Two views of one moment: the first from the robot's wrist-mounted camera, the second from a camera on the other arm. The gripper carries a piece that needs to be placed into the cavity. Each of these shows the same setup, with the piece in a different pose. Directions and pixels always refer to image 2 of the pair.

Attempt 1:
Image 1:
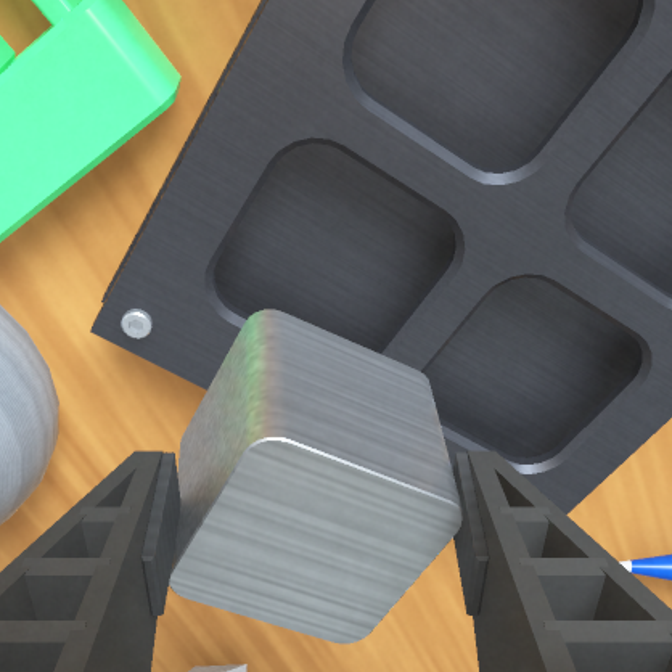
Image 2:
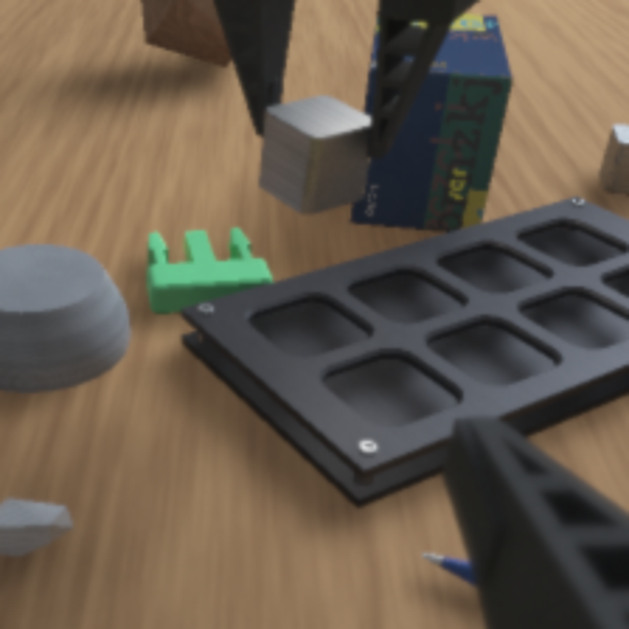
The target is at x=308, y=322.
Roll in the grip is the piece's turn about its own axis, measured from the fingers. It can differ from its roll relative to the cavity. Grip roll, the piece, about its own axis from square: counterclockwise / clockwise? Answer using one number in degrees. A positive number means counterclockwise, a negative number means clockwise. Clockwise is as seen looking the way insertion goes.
-28.2
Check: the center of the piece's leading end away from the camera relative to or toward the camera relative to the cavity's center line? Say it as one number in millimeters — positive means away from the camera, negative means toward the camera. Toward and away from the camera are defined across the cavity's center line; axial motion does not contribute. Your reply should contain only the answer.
2.9
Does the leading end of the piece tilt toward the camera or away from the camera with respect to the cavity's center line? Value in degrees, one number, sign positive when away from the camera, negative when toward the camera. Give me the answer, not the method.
2.6
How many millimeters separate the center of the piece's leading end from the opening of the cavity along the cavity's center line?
39.8 mm

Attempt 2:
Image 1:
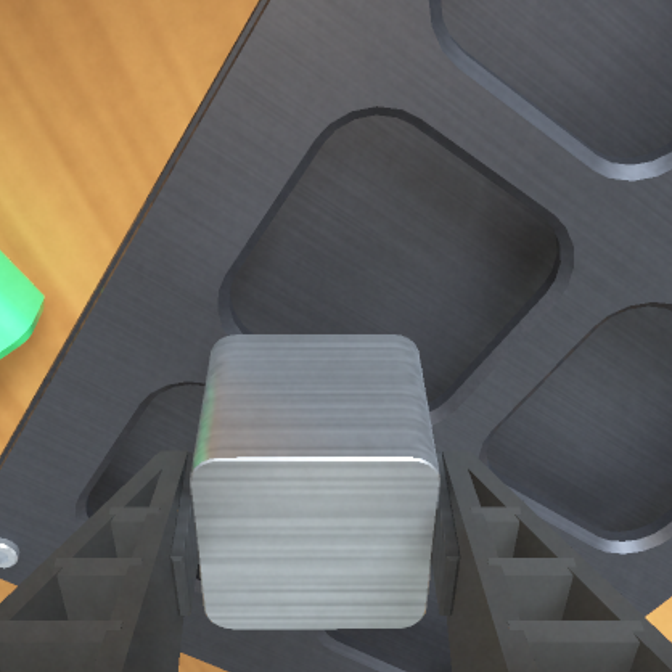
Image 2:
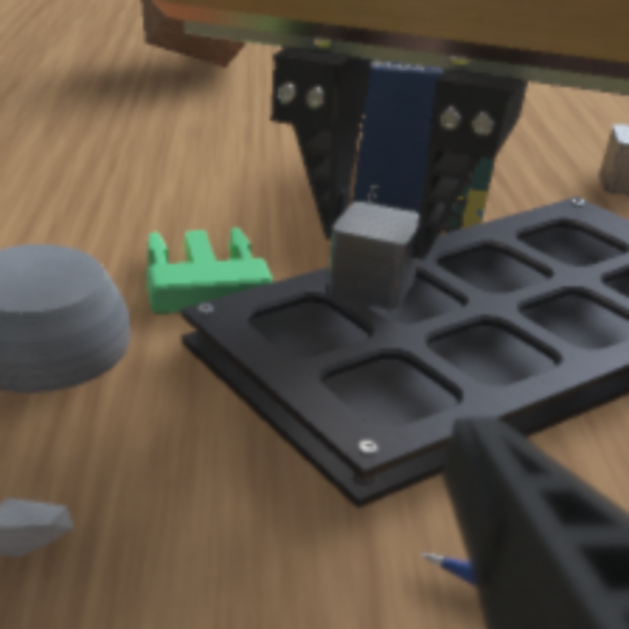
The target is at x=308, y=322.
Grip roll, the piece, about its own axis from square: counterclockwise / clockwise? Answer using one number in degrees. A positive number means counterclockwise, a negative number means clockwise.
0.1
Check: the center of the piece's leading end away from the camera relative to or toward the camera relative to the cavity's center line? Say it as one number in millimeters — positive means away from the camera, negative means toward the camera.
14.3
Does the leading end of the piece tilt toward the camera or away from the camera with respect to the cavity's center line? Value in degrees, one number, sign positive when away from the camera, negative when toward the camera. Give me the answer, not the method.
0.0
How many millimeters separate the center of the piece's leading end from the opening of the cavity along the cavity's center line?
6.3 mm

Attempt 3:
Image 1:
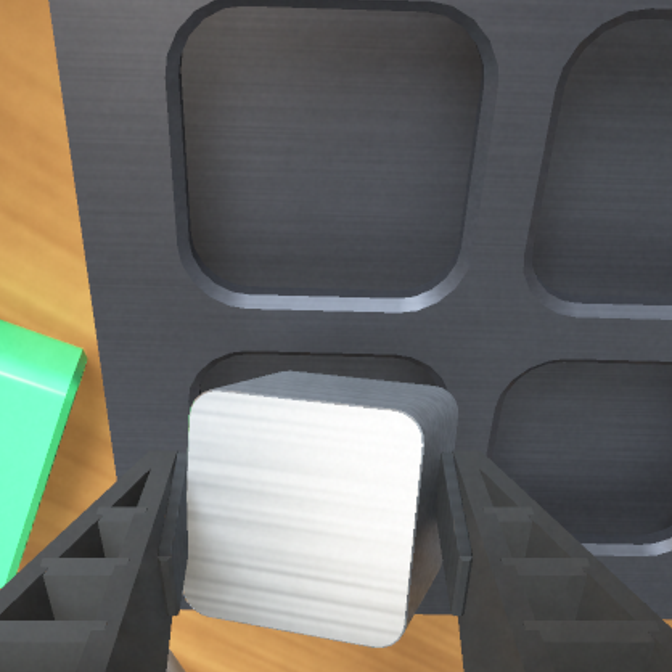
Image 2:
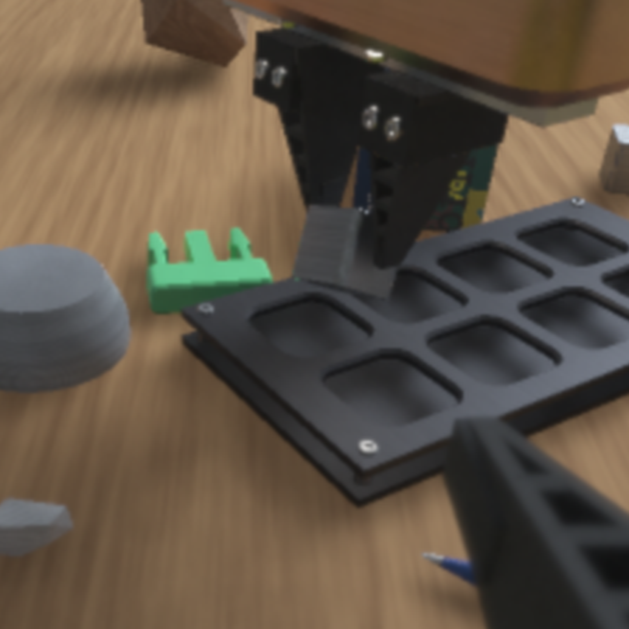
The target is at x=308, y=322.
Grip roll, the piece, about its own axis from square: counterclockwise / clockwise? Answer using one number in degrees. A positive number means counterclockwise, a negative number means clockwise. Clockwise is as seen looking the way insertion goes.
-4.2
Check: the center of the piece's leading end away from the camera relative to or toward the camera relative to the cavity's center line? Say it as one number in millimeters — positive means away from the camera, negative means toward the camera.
1.4
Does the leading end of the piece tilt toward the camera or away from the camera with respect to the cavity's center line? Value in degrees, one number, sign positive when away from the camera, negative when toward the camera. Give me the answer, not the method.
-31.3
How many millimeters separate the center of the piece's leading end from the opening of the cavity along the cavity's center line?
11.4 mm

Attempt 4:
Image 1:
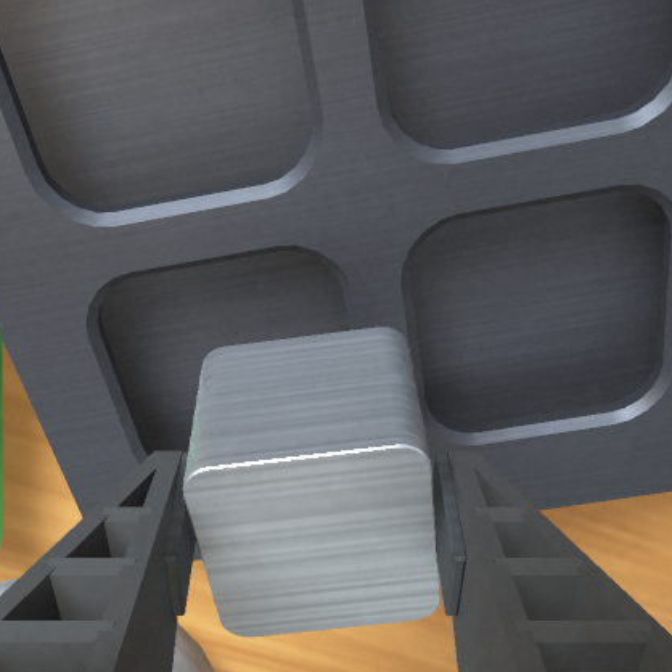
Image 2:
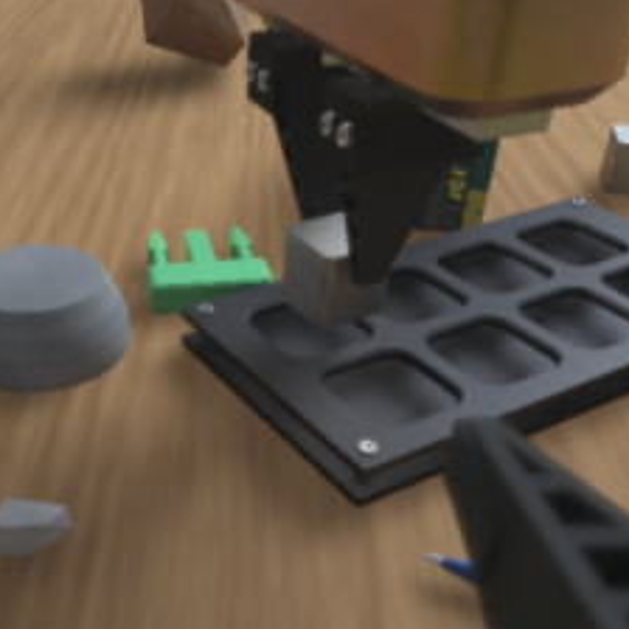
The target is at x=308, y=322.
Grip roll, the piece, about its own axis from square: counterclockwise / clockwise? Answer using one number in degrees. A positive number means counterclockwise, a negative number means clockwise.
7.7
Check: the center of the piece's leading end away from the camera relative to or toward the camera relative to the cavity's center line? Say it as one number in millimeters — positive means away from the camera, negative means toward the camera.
-7.7
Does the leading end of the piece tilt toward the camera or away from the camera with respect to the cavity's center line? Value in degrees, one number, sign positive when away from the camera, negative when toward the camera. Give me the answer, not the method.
0.0
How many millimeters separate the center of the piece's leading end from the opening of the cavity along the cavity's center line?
11.6 mm

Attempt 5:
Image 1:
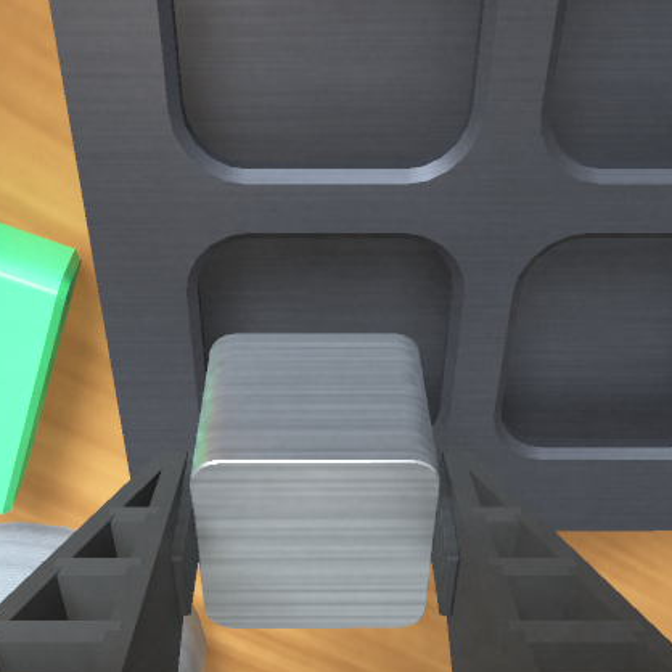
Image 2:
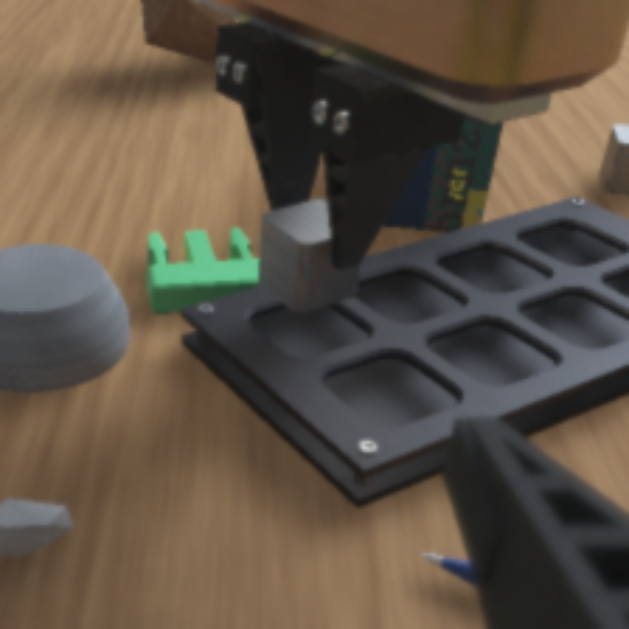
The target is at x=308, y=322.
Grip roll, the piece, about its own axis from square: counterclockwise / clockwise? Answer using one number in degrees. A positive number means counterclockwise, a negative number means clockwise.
0.0
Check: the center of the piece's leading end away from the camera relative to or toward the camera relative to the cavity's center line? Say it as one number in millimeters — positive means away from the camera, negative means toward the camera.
0.4
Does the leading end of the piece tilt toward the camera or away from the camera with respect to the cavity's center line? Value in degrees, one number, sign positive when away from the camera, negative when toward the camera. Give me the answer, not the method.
0.4
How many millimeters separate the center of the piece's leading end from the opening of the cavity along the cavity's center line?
11.2 mm
